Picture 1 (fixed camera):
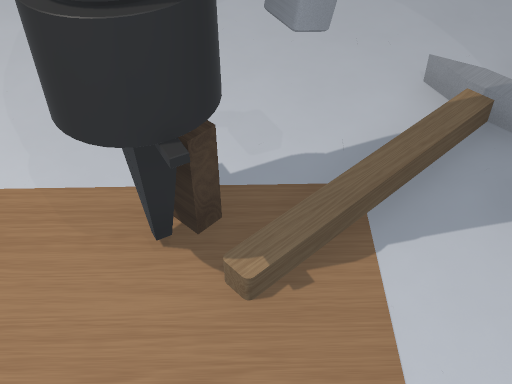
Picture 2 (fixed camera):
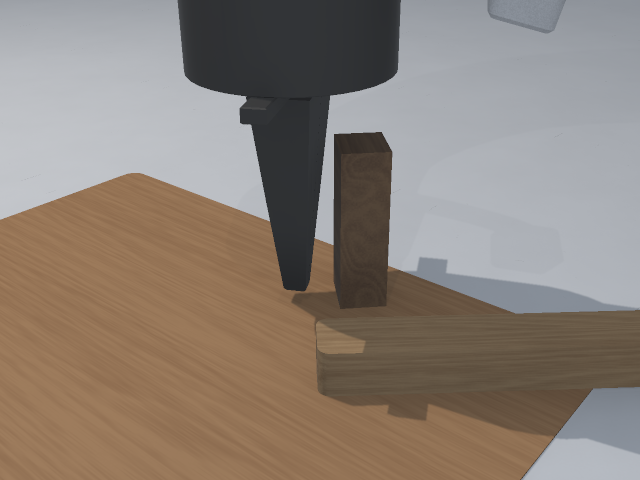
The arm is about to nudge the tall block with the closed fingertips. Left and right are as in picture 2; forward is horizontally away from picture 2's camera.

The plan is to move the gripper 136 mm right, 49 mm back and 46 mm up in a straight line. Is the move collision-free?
No.
